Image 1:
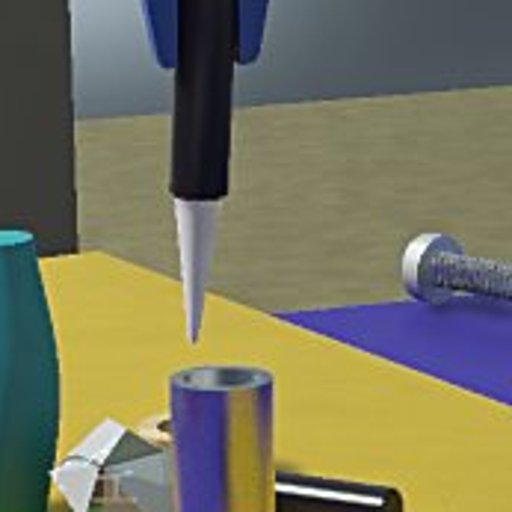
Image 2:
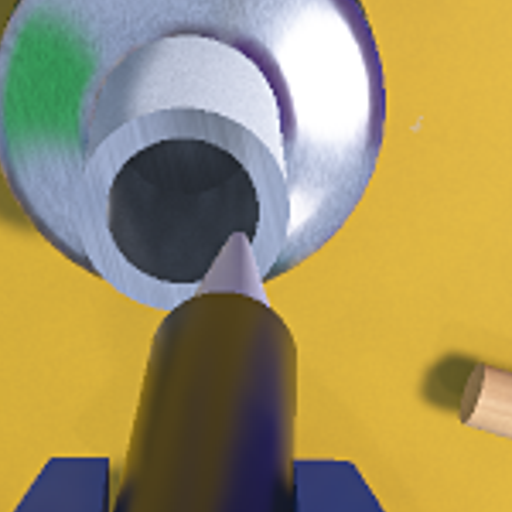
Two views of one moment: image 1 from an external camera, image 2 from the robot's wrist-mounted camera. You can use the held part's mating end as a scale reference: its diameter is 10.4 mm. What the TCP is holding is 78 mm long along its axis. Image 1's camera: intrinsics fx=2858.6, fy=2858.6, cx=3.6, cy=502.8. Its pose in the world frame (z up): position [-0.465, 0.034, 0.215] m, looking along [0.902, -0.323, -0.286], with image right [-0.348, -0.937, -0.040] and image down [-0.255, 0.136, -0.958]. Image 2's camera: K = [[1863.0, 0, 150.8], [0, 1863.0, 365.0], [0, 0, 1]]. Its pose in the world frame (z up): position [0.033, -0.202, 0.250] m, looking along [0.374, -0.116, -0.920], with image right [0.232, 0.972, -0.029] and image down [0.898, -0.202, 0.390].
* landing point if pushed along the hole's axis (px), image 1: [194, 378]
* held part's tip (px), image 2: [238, 241]
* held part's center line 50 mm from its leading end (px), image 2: [213, 441]
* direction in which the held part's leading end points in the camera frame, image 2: [0.08, -0.37, 0.92]
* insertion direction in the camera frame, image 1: [0.04, 0.96, 0.29]

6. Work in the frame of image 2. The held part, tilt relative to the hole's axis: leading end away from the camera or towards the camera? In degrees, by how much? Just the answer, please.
away, 1°

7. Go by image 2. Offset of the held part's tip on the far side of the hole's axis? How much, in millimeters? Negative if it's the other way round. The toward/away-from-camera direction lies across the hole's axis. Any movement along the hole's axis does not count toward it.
0
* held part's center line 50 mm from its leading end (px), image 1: [201, 114]

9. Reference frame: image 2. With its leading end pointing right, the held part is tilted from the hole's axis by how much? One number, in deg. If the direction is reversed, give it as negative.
3
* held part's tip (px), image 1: [193, 341]
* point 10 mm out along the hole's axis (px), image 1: [220, 333]
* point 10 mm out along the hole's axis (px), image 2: [181, 242]
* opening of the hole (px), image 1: [220, 377]
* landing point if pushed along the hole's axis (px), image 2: [237, 215]
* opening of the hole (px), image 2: [182, 211]
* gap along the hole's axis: 8 mm
